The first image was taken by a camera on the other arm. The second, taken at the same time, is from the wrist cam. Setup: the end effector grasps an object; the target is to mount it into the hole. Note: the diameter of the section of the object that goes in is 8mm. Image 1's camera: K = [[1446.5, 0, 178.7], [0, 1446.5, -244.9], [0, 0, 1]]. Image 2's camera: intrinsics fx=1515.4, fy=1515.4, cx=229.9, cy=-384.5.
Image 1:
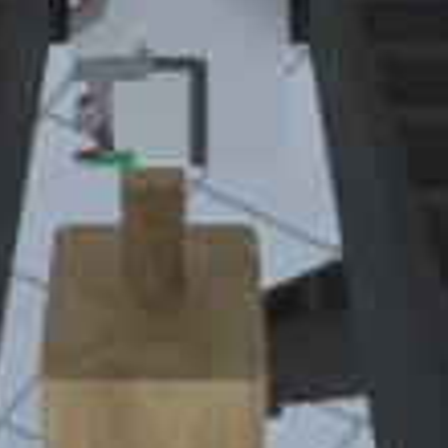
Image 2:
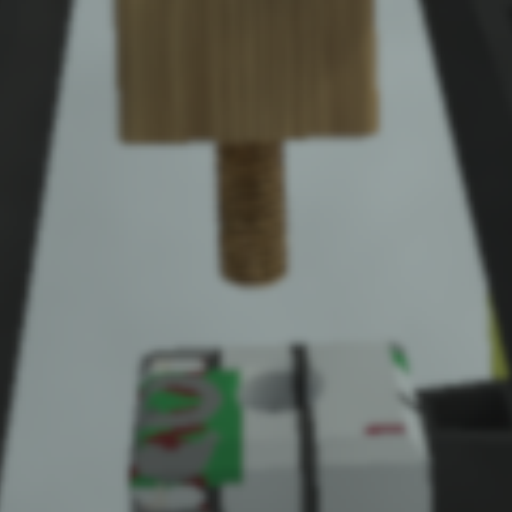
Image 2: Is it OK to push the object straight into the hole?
Not yet. Move the object 2 mm right and 2 mm closer to the camera. Then guide it straight in.
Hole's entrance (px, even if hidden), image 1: (172, 93)
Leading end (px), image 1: (152, 164)
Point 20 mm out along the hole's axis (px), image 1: (172, 232)
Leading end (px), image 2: (253, 272)
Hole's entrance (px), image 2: (276, 385)
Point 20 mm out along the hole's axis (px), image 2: (269, 205)
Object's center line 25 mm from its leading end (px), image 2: (245, 49)
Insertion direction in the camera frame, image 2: [0.04, 1.00, 0.05]
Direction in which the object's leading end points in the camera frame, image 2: [0.04, 1.00, 0.05]
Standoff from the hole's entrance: 12 mm
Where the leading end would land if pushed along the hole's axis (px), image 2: (258, 373)
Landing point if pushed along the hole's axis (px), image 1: (152, 82)
